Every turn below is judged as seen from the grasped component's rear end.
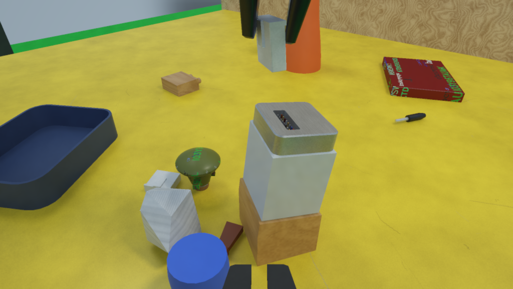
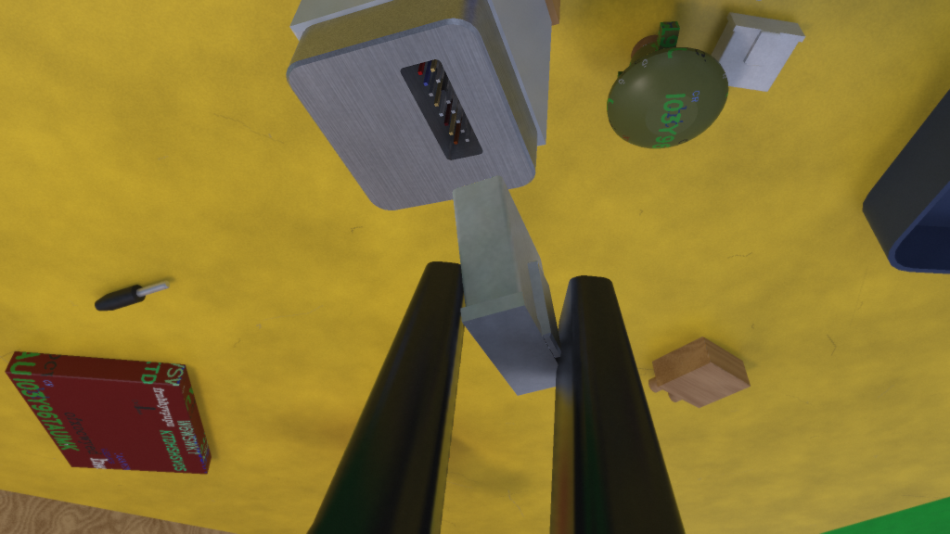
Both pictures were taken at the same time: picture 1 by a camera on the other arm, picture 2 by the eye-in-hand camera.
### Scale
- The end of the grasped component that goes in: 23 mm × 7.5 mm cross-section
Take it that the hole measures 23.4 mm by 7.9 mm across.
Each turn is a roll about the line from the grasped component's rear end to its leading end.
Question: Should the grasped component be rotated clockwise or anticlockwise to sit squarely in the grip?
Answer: clockwise
